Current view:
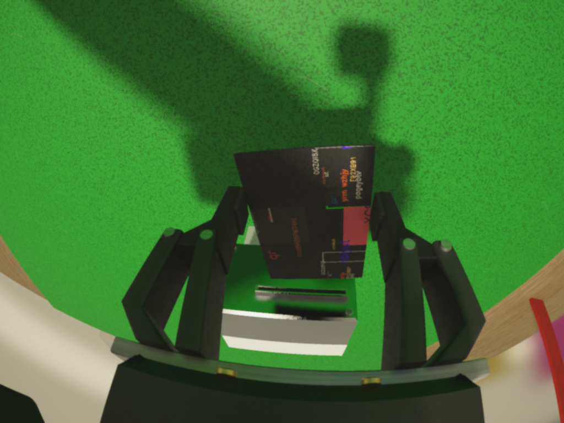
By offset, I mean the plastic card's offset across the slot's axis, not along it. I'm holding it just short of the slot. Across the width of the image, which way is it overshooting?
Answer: To the right.
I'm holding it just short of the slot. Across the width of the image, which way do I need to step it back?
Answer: To the left.
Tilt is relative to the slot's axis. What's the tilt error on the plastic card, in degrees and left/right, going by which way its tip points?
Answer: 6.2° right
